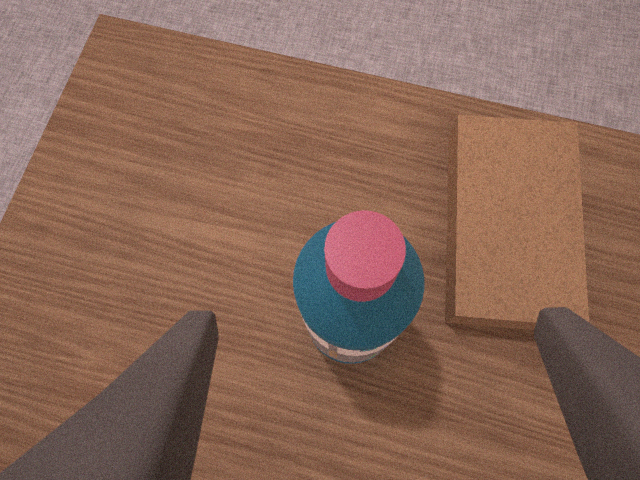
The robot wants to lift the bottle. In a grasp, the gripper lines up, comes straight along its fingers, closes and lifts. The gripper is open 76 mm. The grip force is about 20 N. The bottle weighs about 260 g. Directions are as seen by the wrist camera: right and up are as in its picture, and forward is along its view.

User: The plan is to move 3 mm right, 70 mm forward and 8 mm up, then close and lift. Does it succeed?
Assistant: Yes.

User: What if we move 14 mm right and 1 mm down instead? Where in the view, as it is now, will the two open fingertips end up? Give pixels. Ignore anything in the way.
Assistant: [276, 328] and [597, 326]

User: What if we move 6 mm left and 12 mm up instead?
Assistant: [193, 275] and [512, 272]

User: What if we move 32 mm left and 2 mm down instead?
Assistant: [82, 331] and [400, 328]

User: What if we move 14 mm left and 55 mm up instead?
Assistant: [156, 94] and [475, 87]

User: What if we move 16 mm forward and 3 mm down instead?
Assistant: [228, 324] and [511, 321]

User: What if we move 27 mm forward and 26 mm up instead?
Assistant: [235, 221] and [496, 218]

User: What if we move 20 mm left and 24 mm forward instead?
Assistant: [163, 310] and [430, 308]

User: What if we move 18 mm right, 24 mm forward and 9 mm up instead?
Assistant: [296, 277] and [565, 274]
